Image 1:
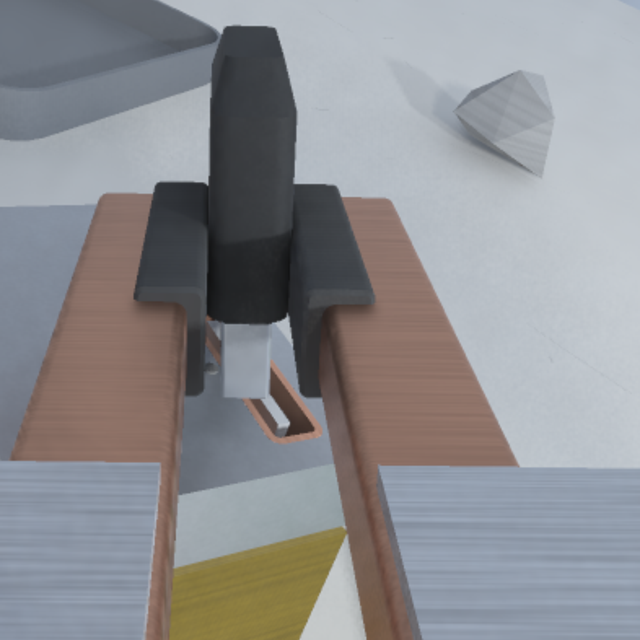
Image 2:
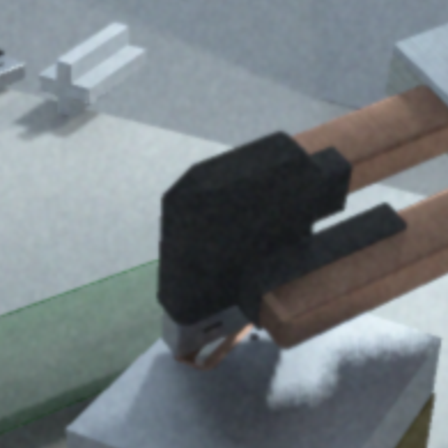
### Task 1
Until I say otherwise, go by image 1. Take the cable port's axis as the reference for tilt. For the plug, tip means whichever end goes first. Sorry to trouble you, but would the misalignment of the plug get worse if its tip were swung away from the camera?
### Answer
No
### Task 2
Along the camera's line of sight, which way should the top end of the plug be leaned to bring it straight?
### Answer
Toward the camera
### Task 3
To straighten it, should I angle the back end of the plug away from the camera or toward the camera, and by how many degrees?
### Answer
Toward the camera, 5 degrees
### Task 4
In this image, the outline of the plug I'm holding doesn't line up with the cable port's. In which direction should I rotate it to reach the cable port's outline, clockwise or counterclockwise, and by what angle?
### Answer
Counterclockwise, 28°.
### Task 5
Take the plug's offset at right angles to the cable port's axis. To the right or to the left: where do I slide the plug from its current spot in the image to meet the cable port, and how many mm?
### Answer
To the right, 1.6 mm
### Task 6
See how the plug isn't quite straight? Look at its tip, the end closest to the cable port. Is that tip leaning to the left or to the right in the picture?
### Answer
Right
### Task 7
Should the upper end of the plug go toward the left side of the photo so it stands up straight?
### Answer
No
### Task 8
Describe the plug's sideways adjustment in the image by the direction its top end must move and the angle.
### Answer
Right, 15°
